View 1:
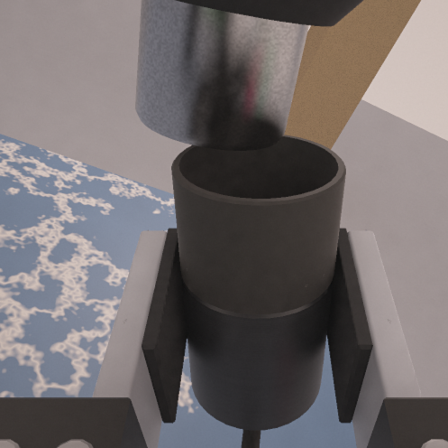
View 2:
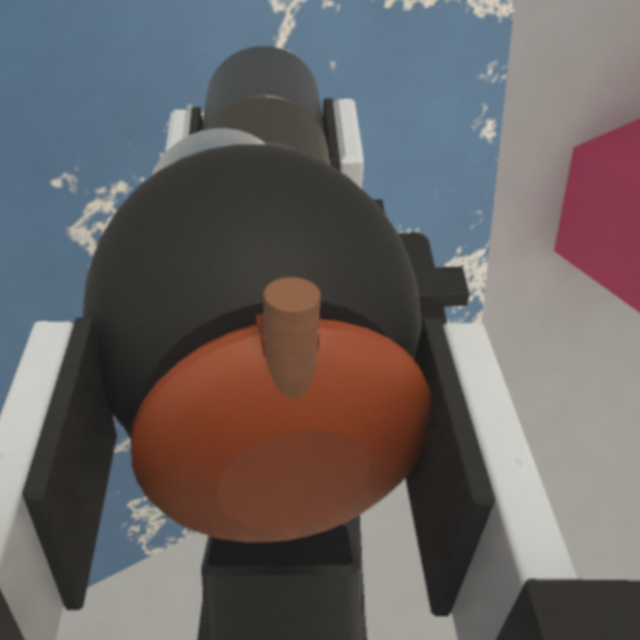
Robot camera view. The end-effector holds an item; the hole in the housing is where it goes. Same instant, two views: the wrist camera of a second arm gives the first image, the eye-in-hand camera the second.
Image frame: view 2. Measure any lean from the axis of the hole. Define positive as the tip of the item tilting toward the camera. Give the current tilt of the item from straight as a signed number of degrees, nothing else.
-3
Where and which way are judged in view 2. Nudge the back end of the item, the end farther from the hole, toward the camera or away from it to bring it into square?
Away from it
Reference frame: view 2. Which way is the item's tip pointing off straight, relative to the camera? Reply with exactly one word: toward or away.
away
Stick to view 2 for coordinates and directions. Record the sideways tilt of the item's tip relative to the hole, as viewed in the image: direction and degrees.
Left, 10°
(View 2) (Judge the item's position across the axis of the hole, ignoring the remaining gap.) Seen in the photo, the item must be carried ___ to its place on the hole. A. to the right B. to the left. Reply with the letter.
A
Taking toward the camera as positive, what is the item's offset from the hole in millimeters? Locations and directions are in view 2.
6.4 mm
